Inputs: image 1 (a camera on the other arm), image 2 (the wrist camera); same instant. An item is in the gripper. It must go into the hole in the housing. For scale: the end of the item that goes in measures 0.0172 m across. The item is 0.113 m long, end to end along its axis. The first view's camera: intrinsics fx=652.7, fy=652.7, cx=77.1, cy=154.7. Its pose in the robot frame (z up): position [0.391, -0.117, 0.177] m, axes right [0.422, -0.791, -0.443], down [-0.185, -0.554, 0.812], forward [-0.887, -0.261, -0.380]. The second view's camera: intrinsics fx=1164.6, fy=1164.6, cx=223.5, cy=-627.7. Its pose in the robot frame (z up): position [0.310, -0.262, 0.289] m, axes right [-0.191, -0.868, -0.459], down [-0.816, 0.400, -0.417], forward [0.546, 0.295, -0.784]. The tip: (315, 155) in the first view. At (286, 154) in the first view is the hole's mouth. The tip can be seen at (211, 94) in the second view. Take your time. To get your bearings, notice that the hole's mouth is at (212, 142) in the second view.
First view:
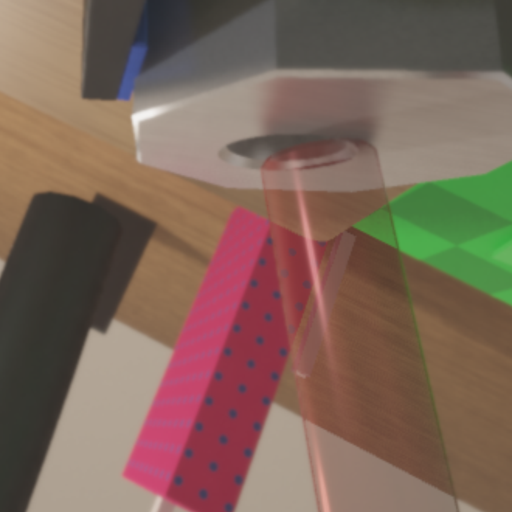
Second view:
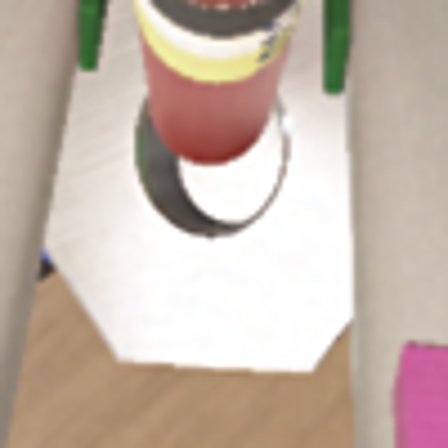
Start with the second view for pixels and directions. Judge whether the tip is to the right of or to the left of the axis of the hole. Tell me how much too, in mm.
Left, 0.1 mm

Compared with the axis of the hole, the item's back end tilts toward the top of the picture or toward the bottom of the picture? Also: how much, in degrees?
Up, 7 degrees

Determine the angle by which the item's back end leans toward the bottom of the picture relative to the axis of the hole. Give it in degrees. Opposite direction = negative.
-7

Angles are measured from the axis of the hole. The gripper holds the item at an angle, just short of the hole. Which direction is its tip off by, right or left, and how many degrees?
Left, 5 degrees

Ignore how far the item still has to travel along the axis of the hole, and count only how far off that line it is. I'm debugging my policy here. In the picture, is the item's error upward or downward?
Upward

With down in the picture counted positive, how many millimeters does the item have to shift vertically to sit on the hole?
5.5 mm

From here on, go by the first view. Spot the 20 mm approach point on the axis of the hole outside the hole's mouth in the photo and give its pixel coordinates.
(289, 279)

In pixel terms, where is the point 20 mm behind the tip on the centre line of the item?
(341, 286)

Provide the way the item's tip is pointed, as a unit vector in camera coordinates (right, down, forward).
[-0.08, -0.95, 0.31]

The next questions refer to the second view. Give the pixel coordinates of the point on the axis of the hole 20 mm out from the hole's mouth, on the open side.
(200, 137)

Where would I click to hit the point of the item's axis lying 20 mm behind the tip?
(213, 62)

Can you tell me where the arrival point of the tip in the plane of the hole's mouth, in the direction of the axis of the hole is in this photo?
(211, 95)

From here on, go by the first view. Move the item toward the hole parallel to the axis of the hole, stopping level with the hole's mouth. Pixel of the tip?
(315, 147)
